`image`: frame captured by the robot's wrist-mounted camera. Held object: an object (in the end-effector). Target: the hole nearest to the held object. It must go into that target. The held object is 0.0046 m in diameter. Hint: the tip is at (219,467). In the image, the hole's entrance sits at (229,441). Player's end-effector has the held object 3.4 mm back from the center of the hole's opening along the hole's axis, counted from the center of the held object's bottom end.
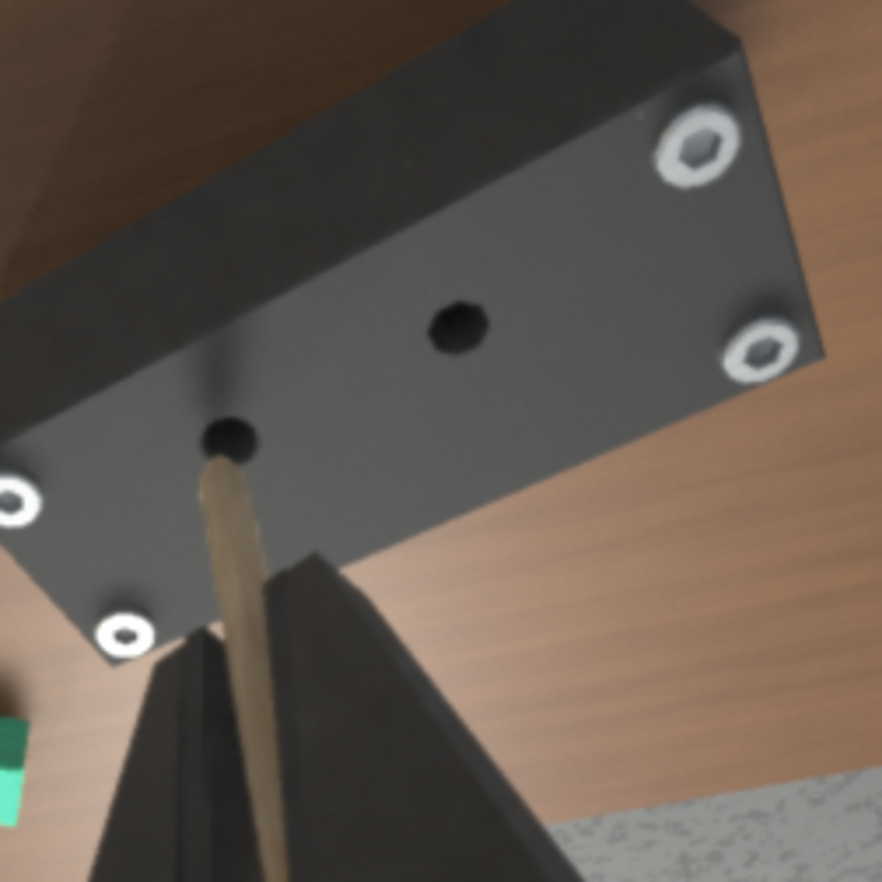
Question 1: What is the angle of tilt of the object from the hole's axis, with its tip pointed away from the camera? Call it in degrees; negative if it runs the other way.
1

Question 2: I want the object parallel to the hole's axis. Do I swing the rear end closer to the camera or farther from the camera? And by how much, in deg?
farther, 1°

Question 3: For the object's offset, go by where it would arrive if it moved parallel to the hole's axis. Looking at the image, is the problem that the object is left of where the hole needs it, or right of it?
It's left of it.
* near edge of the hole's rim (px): (228,418)
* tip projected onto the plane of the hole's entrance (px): (218,447)

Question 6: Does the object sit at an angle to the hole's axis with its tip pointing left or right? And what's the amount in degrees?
left, 5°

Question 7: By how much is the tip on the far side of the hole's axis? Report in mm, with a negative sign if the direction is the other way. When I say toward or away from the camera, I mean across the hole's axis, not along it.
0.6
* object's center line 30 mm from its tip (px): (263,687)
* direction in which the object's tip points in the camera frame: [-0.09, -0.61, 0.79]
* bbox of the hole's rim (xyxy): [201, 418, 256, 464]
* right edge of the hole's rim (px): (257,440)
